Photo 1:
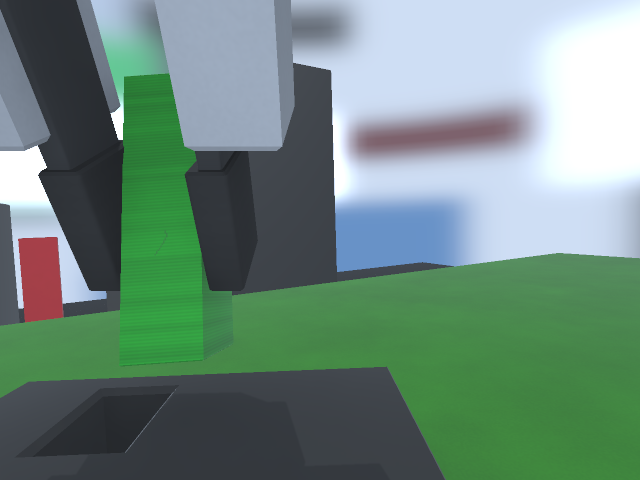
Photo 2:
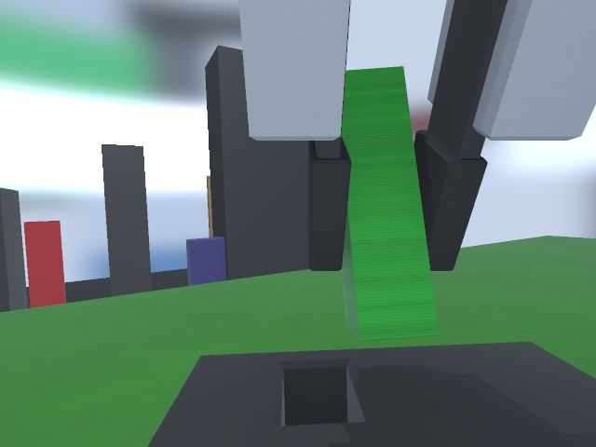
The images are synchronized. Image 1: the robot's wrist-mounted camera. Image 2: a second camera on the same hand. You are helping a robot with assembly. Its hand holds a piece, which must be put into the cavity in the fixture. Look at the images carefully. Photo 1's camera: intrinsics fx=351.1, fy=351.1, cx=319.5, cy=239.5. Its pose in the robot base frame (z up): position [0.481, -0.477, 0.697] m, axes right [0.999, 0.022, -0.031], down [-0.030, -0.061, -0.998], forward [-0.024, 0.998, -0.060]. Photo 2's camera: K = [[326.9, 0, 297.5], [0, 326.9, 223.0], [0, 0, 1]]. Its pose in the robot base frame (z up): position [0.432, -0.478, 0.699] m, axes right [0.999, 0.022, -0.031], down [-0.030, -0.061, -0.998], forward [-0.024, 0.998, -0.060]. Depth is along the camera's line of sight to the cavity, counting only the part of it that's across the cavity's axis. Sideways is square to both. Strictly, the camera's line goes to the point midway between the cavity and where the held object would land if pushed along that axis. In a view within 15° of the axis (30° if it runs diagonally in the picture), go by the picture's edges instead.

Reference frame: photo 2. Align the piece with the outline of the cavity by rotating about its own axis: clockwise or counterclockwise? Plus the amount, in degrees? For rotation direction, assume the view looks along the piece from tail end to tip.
2 degrees counterclockwise
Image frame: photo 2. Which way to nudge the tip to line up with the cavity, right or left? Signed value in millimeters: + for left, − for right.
15.6
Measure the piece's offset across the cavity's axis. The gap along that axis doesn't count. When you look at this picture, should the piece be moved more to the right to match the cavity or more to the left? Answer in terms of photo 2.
left
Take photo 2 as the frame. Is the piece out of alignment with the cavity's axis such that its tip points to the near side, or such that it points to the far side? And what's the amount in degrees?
12 degrees to the near side
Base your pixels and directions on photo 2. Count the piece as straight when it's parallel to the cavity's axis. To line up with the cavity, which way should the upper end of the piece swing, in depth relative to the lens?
Toward the lens
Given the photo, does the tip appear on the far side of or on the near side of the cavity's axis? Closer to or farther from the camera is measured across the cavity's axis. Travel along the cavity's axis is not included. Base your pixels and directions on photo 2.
Far side
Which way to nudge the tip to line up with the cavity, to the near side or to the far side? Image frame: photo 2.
Near side
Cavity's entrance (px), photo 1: (110, 415)
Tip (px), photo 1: (184, 354)
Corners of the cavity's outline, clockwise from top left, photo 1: (28, 452), (102, 390), (171, 387), (122, 447)
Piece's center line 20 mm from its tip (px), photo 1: (183, 261)
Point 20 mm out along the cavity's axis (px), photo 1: (104, 323)
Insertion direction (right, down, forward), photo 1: [0.03, 1.00, 0.06]
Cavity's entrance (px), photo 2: (318, 386)
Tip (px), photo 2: (386, 329)
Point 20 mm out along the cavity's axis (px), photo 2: (316, 300)
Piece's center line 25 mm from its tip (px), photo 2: (374, 222)
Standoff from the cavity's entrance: 12.4 mm
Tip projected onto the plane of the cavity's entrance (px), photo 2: (386, 381)
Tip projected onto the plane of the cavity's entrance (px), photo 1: (187, 410)
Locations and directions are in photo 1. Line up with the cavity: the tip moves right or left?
Left
